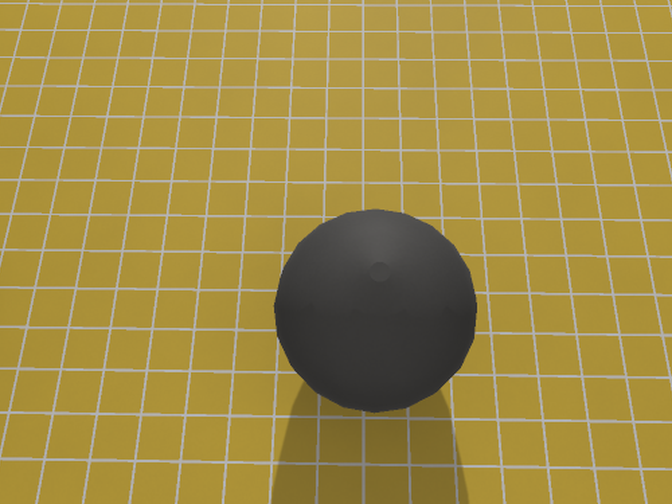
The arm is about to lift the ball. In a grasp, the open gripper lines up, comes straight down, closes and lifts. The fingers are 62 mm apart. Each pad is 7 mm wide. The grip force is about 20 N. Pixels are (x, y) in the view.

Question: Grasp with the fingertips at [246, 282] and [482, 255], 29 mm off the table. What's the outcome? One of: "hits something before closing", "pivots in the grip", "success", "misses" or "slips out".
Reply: success
